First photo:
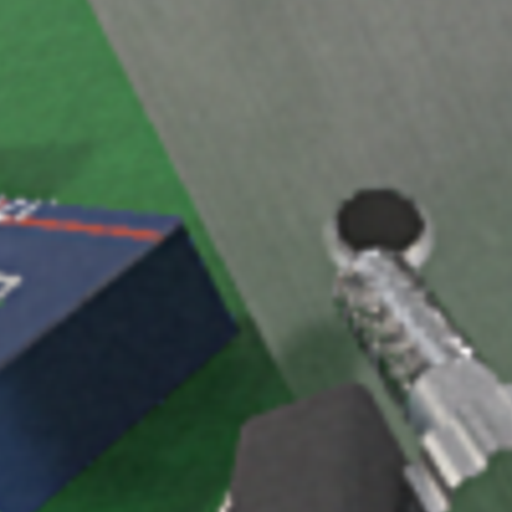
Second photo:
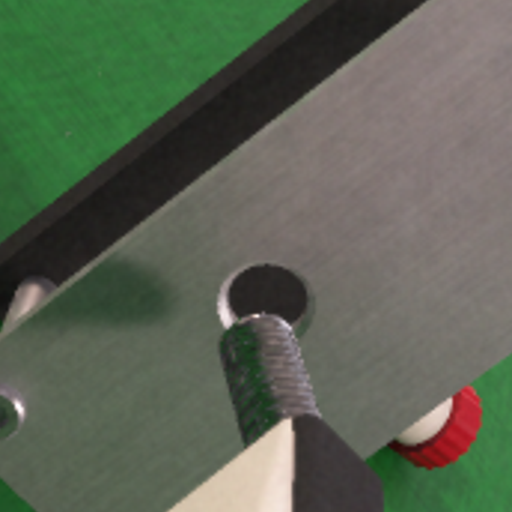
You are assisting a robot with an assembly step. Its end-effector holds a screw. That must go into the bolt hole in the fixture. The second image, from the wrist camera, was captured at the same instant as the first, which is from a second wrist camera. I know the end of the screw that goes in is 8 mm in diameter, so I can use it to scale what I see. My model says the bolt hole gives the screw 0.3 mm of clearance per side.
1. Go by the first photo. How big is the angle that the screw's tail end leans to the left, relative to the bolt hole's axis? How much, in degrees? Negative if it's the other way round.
-16
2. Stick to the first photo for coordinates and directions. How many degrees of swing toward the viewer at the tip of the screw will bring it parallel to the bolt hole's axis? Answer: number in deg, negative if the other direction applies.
+9
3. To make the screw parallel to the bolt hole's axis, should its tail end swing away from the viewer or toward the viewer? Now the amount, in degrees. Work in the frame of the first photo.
away, 9 degrees
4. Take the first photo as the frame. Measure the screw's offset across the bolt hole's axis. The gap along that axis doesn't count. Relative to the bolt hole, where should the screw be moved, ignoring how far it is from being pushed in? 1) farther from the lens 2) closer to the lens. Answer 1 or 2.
2
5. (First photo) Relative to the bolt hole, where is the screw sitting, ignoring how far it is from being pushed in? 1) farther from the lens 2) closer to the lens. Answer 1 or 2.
1
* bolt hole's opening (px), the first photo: (378, 234)
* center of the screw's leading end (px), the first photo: (375, 287)
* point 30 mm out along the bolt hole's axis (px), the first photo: (361, 410)
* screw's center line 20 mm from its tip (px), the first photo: (435, 376)
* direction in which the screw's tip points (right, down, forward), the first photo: [-0.40, -0.28, 0.87]
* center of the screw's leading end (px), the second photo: (256, 342)
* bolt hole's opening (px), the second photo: (267, 304)
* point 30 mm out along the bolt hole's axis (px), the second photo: (256, 439)
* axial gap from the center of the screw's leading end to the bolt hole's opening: 0.0086 m
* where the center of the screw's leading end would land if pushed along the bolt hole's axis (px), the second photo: (259, 307)
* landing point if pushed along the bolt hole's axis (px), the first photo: (379, 242)
